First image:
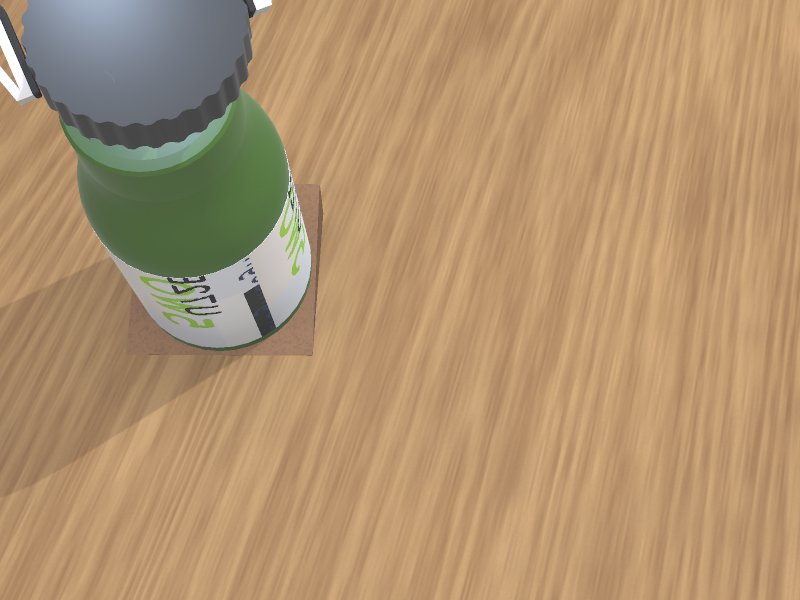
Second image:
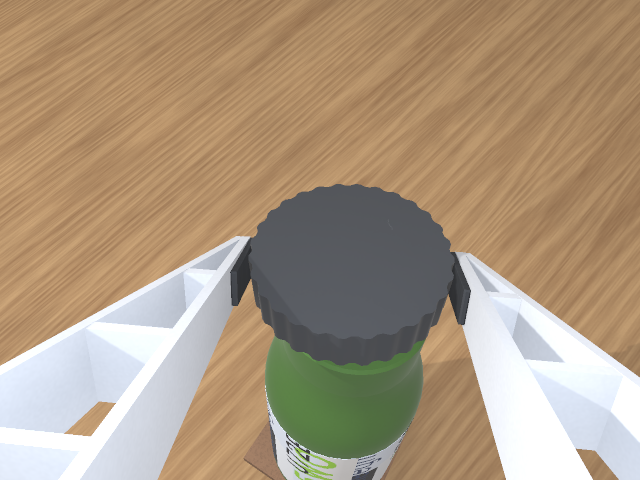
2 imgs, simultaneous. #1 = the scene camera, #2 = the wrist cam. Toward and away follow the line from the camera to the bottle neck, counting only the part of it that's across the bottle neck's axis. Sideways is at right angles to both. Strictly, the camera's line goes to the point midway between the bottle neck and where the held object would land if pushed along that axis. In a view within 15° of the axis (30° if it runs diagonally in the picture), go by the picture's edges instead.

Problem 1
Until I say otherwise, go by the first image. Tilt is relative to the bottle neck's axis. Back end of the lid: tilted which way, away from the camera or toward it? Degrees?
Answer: Toward the camera, 2°
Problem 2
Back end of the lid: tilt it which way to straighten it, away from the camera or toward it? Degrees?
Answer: Away from the camera, 2°
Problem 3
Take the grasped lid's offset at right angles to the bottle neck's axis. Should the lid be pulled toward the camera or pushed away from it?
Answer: pulled
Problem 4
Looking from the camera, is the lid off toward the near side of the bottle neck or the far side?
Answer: Far side
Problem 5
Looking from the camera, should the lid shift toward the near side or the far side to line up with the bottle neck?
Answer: Near side
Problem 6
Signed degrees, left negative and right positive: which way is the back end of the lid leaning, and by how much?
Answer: +3°
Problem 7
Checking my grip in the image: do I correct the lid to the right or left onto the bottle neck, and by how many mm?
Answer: Left, 3.4 mm
